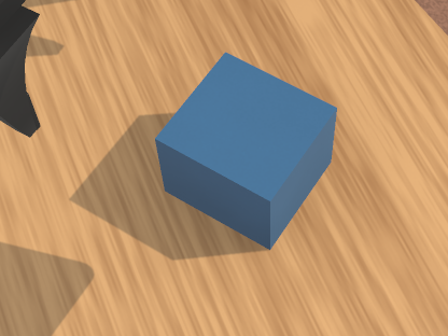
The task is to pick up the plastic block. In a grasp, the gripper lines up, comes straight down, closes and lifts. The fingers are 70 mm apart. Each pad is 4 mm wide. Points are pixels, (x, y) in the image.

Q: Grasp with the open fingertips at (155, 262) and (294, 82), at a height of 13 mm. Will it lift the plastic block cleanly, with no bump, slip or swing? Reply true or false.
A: true
